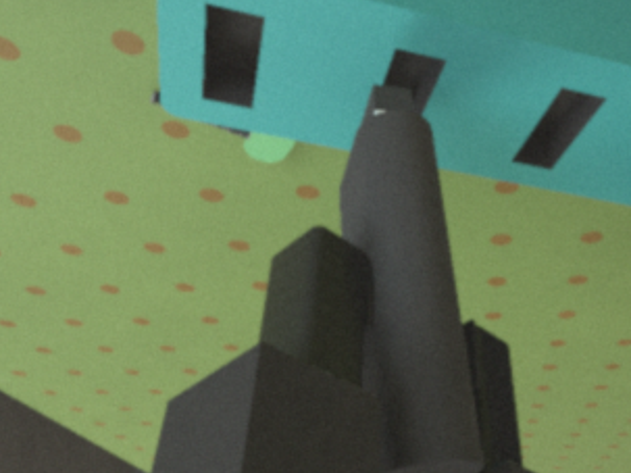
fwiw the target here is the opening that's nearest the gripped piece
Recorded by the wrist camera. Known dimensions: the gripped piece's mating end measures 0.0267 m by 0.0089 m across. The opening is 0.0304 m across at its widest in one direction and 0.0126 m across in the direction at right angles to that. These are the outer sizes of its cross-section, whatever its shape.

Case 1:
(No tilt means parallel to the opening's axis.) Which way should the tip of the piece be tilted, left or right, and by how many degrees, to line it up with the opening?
Right, 7 degrees
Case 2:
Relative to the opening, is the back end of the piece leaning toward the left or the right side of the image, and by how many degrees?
Toward the right side, 7 degrees
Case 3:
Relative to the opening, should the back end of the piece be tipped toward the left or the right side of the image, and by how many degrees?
Toward the left side, 7 degrees
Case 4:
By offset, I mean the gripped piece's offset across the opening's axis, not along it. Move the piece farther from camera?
Yes
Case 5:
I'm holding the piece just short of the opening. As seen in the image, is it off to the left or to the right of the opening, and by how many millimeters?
To the left, 5.9 mm
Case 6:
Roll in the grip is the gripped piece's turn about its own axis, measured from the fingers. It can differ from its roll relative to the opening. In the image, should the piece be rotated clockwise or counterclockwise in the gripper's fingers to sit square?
clockwise
